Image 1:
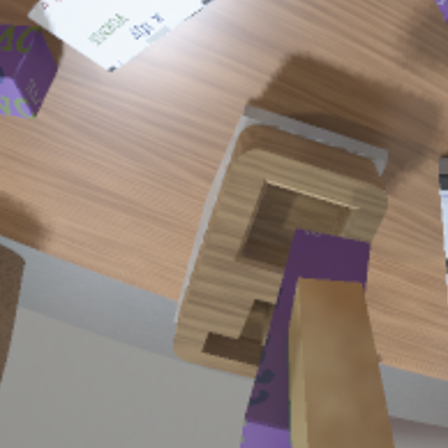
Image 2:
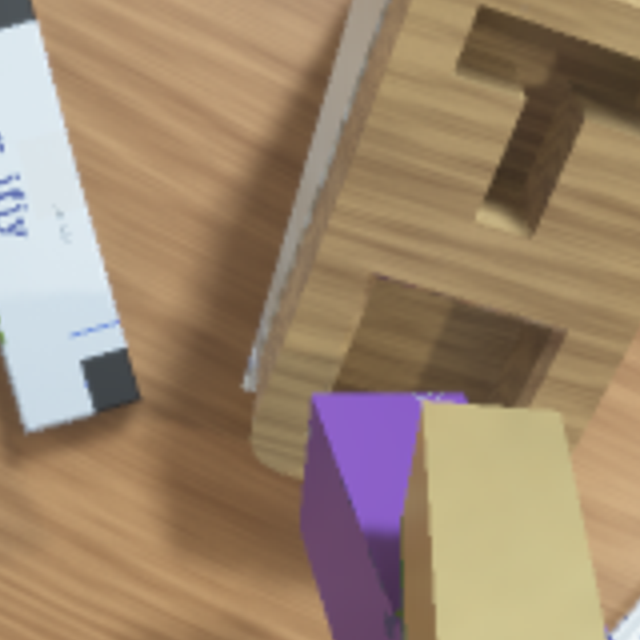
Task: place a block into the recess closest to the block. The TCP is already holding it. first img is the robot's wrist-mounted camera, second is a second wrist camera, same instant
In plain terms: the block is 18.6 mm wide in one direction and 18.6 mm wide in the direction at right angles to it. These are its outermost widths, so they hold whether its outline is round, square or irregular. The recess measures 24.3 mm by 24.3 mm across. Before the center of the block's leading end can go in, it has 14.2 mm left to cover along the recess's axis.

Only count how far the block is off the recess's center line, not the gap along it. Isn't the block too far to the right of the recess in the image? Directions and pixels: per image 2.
No

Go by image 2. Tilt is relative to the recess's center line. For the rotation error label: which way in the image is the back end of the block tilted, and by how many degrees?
Right, 12°

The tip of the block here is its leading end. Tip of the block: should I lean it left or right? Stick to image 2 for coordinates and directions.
Right.

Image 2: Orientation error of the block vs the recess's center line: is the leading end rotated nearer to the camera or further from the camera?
further

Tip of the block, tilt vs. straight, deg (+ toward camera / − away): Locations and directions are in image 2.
-9°

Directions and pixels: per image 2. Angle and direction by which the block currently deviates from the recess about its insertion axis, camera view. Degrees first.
12° counterclockwise

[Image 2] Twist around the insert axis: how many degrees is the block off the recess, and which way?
12°, counterclockwise

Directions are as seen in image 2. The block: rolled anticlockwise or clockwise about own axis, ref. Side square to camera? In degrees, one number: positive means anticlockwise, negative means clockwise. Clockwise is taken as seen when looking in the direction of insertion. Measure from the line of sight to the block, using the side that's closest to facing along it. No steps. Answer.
-26
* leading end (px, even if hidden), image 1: [327, 261]
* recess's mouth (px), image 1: [296, 235]
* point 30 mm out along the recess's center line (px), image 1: [300, 305]
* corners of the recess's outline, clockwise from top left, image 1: [268, 185], [354, 211], [321, 281], [240, 258]
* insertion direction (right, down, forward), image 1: [0.02, -0.43, 0.90]
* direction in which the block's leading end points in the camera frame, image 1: [0.22, -0.56, 0.80]
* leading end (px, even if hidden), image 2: [378, 459]
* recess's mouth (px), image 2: [433, 384]
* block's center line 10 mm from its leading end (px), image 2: [396, 500]
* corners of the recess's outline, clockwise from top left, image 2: [377, 284], [554, 335], [484, 473], [317, 429]
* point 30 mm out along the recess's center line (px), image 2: [445, 537]
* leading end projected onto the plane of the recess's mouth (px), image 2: [378, 392]
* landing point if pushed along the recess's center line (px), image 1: [323, 231]

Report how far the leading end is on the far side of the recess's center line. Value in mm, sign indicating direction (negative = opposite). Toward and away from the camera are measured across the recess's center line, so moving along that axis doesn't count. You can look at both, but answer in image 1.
0
